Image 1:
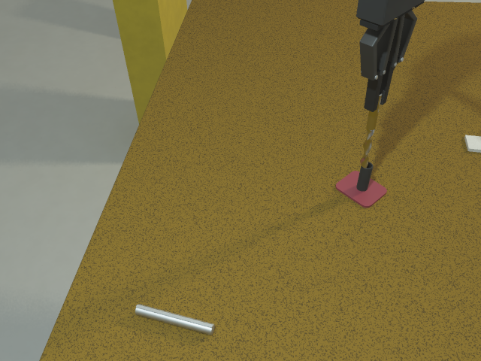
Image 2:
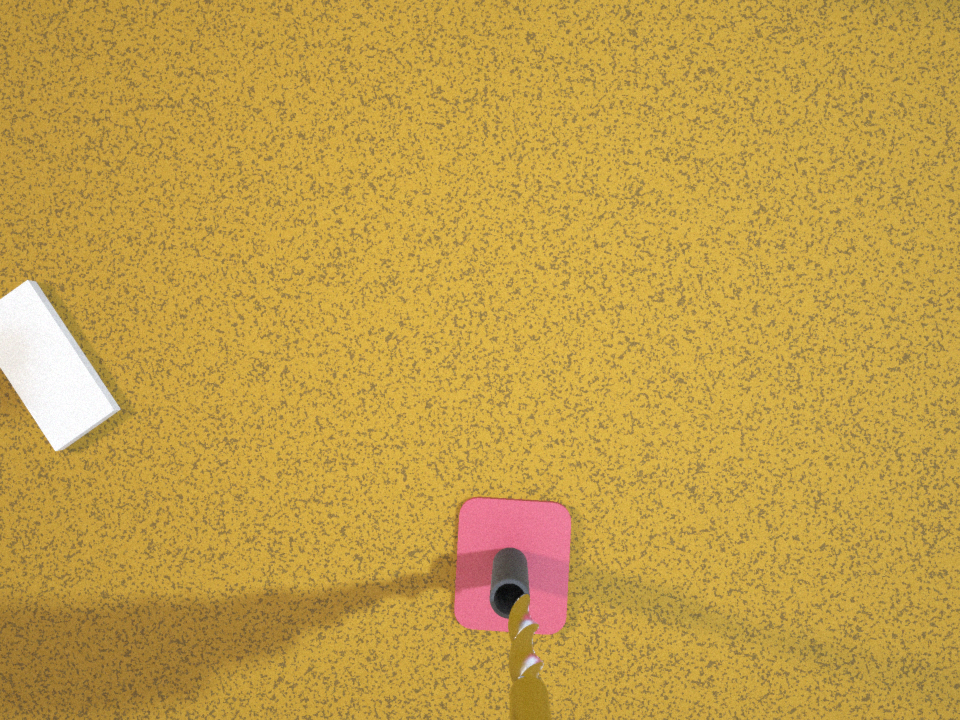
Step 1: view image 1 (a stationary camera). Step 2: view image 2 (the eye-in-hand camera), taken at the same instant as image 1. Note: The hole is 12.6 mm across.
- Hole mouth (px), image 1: (367, 165)
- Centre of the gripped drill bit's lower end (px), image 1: (363, 165)
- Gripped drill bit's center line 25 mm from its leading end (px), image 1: (366, 151)
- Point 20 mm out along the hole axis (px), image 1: (369, 154)
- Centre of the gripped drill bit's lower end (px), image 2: (522, 607)
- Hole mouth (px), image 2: (509, 599)
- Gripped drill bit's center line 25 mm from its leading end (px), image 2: (524, 634)
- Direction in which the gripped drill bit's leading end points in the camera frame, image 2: [0.04, -0.02, 1.00]
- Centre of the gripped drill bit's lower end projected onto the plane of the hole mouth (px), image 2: (522, 606)
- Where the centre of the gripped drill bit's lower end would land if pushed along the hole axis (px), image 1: (363, 165)
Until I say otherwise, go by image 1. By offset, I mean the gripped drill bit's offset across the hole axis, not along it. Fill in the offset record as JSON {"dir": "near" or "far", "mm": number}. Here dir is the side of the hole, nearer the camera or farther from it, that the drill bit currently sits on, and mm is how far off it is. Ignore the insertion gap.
{"dir": "near", "mm": 3.1}
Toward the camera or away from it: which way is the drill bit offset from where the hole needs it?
Toward
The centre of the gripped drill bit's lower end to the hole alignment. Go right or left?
Right
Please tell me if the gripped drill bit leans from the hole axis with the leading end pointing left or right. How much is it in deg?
1° right
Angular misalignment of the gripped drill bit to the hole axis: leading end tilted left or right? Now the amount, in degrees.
1° right
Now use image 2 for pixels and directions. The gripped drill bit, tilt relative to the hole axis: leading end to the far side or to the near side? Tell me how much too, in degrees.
1° to the near side
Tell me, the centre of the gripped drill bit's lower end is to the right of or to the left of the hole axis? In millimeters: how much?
4.9 mm right
